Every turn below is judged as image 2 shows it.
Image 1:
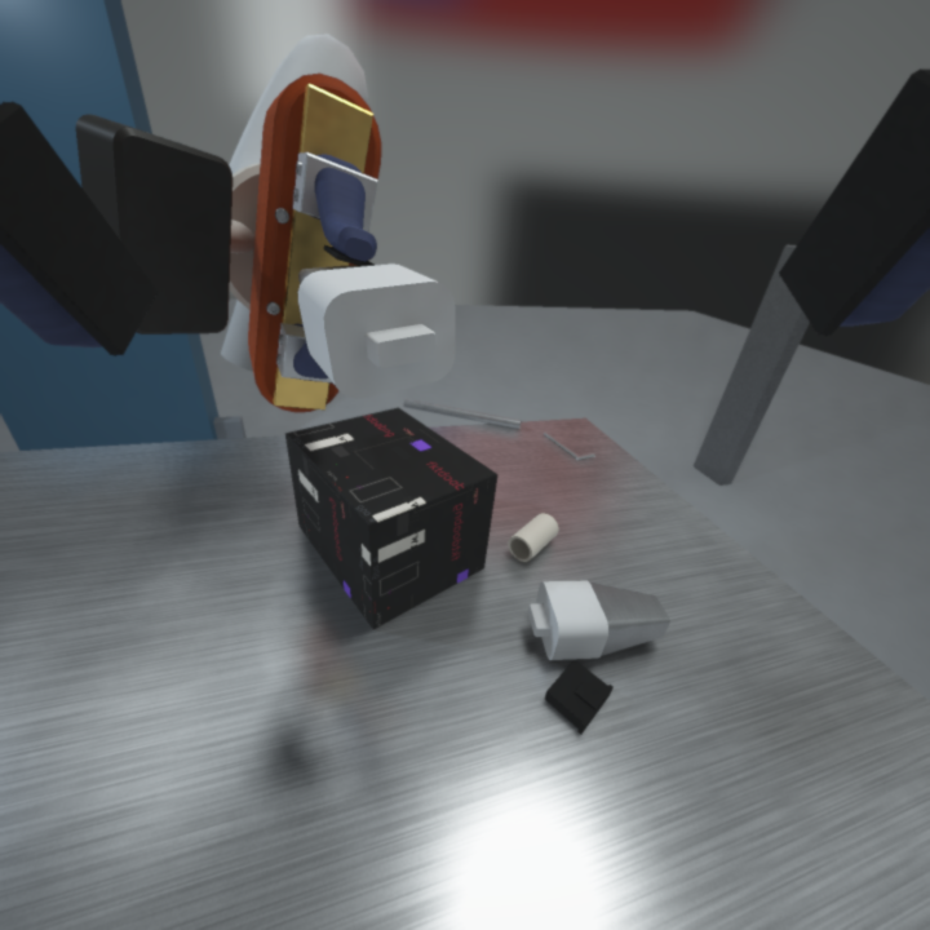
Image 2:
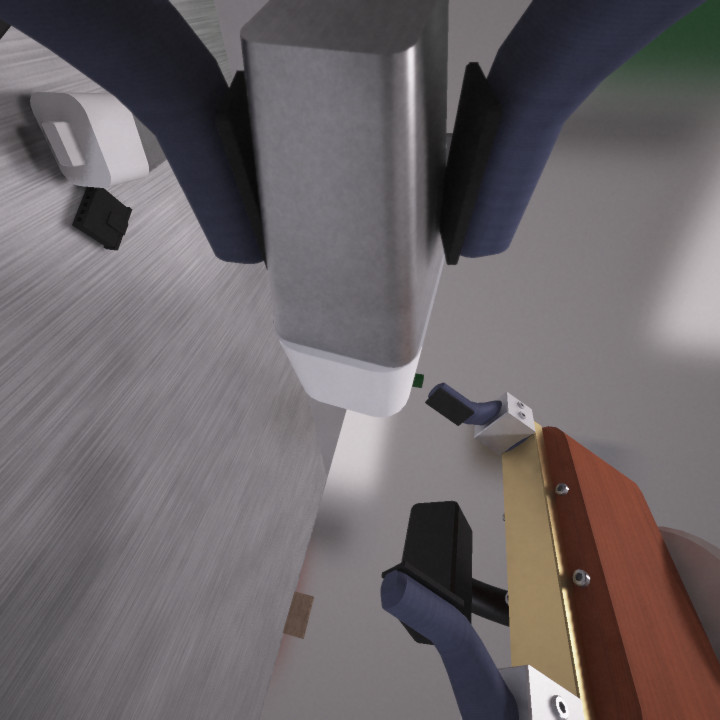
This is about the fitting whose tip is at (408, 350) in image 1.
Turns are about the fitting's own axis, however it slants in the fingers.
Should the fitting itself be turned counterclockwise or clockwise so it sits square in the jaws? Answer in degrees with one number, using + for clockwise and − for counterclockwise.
-18
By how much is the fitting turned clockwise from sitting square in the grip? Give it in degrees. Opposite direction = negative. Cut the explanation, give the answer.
18
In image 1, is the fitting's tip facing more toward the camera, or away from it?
Toward
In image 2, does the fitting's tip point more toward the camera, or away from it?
Away
